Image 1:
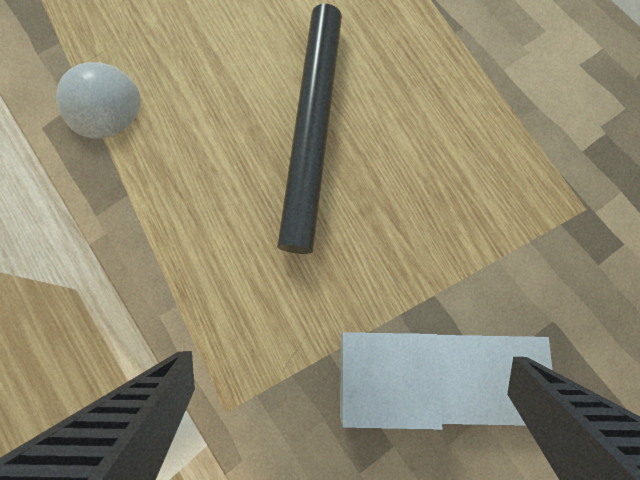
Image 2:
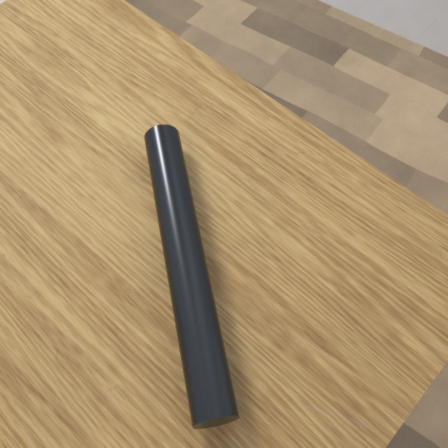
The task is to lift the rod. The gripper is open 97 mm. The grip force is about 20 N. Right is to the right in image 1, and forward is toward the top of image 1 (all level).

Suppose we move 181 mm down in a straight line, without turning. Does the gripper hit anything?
Yes
